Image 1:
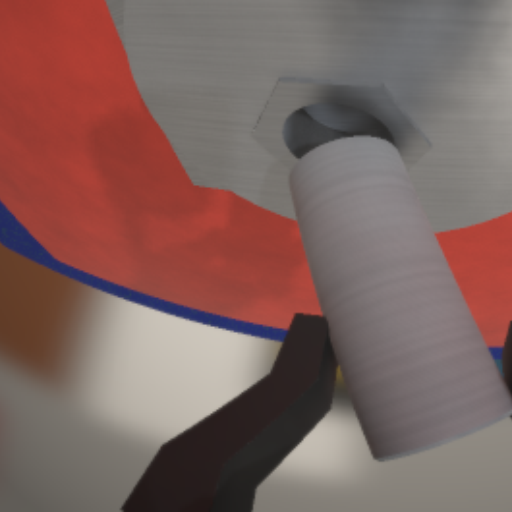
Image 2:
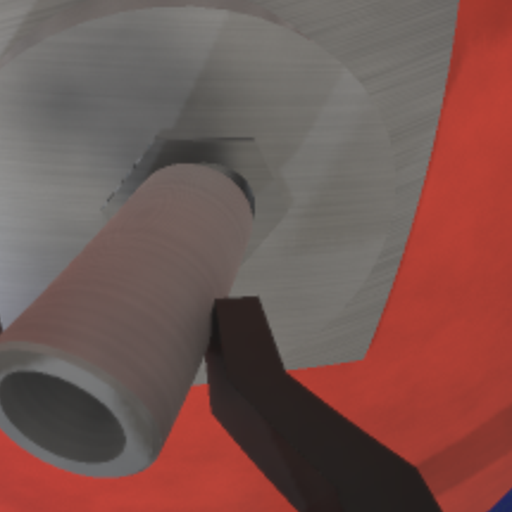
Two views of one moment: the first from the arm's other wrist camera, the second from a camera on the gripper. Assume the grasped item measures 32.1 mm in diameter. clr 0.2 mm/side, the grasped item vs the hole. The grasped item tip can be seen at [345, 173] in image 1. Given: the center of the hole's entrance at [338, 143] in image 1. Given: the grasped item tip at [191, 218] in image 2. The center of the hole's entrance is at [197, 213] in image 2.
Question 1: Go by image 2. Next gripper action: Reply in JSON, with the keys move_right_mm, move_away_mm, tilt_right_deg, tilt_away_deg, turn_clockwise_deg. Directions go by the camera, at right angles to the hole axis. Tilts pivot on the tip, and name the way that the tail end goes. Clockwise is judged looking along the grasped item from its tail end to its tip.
{"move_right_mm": 1.8, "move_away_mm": 4.1, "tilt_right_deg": 21, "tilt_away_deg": 9, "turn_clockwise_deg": 0}
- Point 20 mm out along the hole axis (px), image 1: [326, 202]
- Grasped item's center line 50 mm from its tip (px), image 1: [407, 345]
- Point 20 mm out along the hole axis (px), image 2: [207, 255]
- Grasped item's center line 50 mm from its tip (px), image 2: [118, 336]
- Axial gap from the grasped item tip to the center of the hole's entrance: 8.0 mm
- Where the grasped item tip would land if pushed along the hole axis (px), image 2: [188, 203]
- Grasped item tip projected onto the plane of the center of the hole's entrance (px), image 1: [349, 151]
